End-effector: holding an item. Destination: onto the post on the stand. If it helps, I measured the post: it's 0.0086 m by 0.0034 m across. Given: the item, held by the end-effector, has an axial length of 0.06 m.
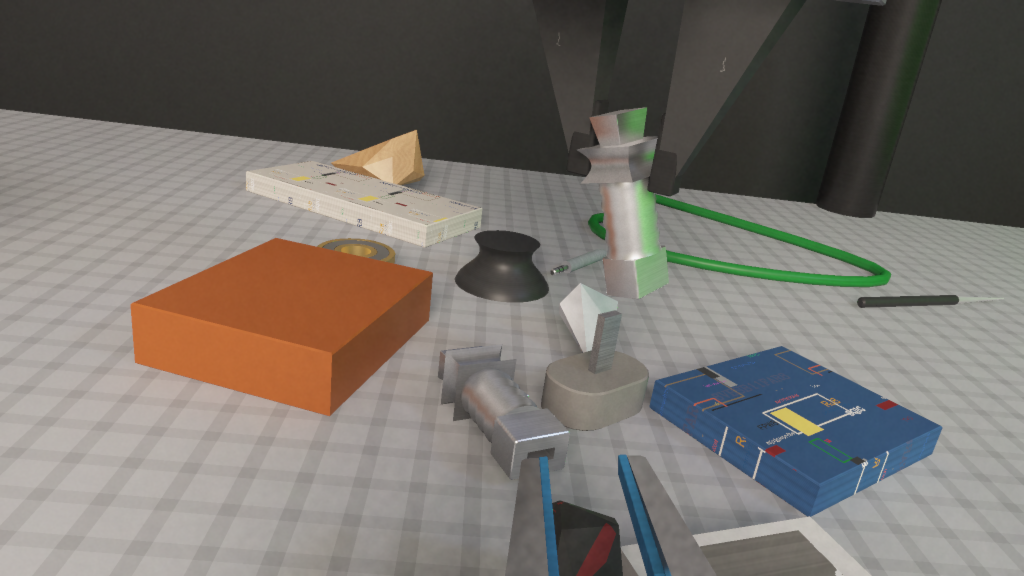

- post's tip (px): (610, 314)
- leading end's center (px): (638, 289)
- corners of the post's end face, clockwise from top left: (598, 314), (615, 310), (622, 313), (605, 318)
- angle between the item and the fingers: 17.1°
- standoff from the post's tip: 9.8 mm
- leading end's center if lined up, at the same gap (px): (615, 287)
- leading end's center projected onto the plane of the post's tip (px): (633, 315)

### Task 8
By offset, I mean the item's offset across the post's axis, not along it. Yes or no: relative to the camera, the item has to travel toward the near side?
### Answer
Yes

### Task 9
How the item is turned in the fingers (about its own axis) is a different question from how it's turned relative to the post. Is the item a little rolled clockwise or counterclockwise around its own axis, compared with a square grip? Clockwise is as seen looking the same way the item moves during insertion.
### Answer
clockwise

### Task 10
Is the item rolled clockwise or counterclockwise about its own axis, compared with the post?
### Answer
counterclockwise

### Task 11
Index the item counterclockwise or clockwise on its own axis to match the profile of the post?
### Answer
clockwise

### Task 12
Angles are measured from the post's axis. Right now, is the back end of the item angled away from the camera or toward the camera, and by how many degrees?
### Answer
Away from the camera, 2.2 degrees

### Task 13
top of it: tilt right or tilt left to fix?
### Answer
right

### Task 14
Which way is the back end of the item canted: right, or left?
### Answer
It's canted left.
